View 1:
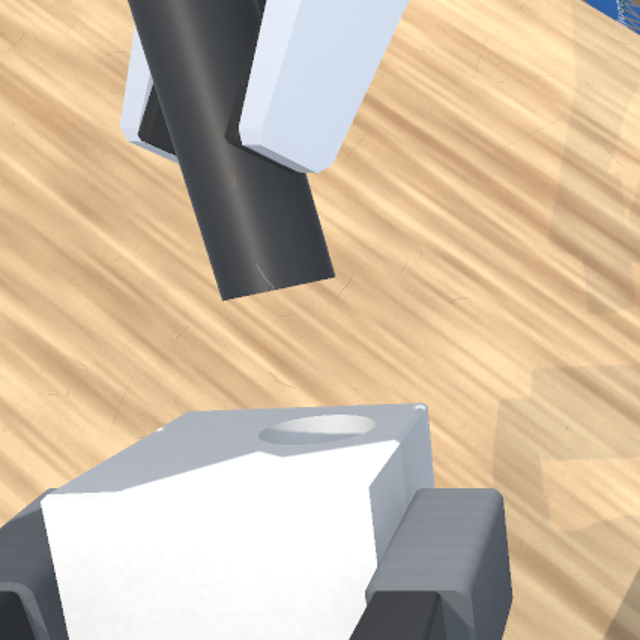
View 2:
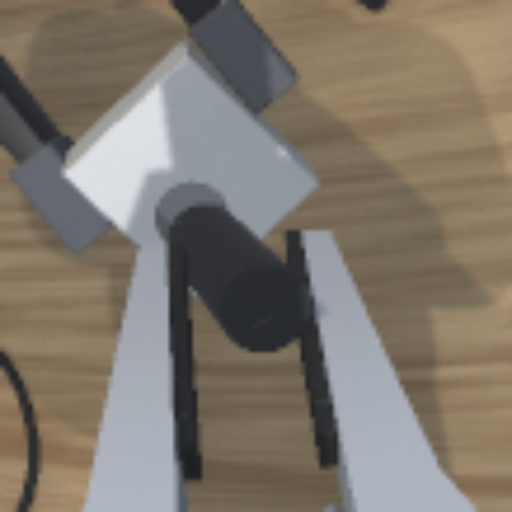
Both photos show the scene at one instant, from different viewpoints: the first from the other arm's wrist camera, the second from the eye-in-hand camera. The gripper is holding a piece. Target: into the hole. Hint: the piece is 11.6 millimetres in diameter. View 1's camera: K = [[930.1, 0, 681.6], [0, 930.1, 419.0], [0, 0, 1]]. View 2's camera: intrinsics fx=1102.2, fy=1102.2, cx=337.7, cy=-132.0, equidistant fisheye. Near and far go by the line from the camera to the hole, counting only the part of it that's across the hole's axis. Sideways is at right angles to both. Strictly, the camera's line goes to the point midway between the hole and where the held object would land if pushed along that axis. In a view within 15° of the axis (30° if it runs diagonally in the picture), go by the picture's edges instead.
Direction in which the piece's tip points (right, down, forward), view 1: [0.20, 0.95, 0.22]
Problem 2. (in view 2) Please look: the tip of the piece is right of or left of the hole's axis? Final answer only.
Right
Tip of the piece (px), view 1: (280, 288)
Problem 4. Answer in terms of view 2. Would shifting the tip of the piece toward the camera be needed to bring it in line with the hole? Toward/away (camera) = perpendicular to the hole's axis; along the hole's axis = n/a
No
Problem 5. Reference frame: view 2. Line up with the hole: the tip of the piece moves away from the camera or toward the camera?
Away
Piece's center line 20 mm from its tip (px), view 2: (237, 277)
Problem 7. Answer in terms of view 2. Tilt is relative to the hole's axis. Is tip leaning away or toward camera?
away
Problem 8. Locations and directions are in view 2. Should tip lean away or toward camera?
toward
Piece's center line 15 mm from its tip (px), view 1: (237, 146)
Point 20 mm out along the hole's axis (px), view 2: (197, 260)
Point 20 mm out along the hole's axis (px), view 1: (295, 248)
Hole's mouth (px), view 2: (191, 217)
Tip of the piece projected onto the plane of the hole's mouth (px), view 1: (298, 430)
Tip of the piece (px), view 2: (204, 240)
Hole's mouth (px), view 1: (318, 428)
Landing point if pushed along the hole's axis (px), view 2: (199, 207)
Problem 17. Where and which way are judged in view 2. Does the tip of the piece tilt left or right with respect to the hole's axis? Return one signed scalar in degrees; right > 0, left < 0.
-10
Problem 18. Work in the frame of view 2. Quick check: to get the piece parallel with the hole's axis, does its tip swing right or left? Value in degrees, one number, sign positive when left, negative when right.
-10
